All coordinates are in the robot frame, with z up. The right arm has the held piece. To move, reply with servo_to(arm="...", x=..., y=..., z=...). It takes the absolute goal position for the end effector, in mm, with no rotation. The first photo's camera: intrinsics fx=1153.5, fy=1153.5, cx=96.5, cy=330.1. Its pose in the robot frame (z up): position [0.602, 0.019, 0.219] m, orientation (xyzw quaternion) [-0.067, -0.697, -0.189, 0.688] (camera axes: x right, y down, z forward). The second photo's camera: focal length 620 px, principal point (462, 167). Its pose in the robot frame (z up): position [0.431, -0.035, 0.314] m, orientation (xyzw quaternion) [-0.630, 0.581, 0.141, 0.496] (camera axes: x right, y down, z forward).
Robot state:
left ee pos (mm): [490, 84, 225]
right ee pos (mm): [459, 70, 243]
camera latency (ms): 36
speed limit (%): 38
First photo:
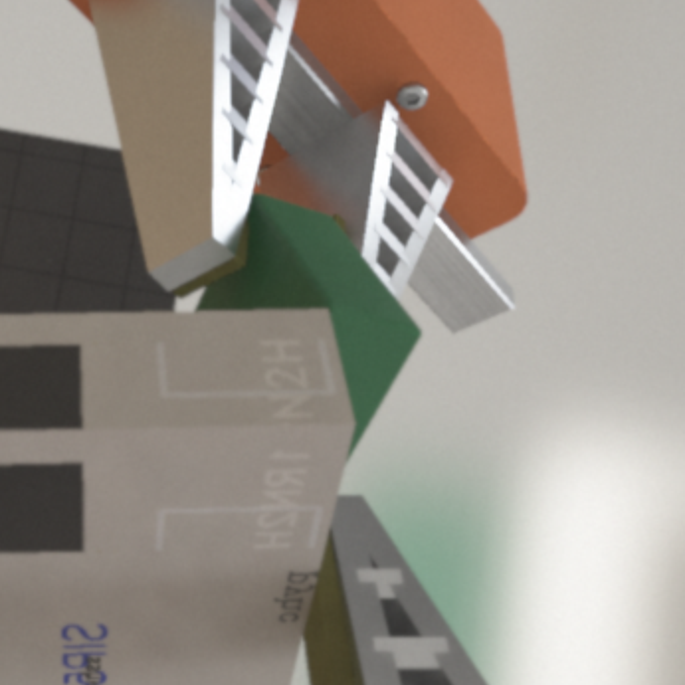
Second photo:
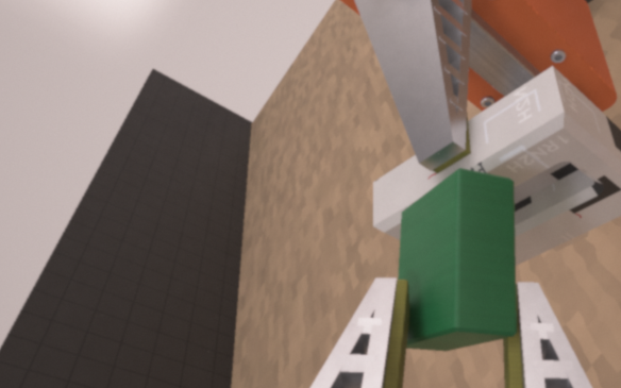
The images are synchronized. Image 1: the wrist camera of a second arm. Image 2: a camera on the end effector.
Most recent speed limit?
38%

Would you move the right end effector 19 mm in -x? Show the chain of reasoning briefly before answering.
Now at [459, 70, 243]
Move by [-19, 0, 0]
x: 459 - 19 = 440
y: 70 + 0 = 70
z: 243 + 0 = 243
Final answer: servo_to(arm="right", x=440, y=70, z=243)
